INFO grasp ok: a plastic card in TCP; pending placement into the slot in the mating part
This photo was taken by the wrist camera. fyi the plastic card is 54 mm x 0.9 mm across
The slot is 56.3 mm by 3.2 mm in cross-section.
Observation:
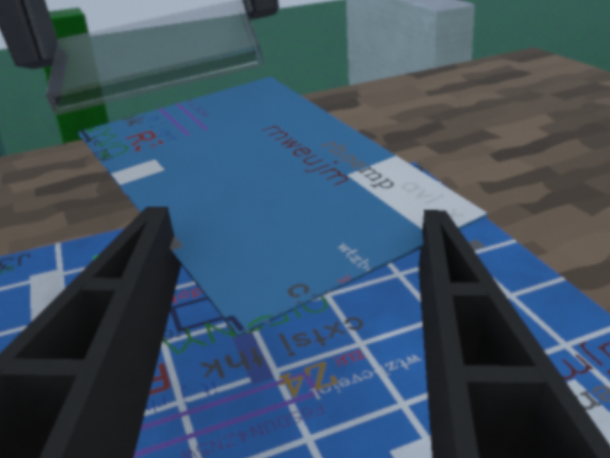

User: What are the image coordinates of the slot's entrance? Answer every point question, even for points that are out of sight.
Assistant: [158, 79]
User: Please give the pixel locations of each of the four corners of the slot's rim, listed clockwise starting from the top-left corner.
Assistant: [53, 98], [255, 51], [257, 61], [58, 108]
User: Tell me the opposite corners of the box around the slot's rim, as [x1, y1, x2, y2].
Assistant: [53, 51, 257, 108]
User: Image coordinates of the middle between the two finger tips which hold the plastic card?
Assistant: [297, 238]
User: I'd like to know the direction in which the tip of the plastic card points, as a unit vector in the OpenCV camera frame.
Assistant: [-0.57, -0.44, 0.69]
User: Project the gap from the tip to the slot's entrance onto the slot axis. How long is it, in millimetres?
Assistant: 14.7 mm
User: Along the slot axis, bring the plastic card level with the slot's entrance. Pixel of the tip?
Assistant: [178, 79]
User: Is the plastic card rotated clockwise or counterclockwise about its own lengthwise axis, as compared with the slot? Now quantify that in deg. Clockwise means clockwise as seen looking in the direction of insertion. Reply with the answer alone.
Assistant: clockwise, 7 deg
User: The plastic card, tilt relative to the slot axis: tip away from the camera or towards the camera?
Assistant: away
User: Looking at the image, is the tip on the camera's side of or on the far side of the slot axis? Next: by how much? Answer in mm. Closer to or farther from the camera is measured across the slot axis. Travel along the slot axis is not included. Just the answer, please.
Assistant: far side, 0.3 mm
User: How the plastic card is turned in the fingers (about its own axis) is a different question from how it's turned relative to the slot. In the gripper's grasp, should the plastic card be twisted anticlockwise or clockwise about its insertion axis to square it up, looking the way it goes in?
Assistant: Clockwise
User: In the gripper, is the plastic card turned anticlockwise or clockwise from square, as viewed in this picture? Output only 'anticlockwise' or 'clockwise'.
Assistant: anticlockwise
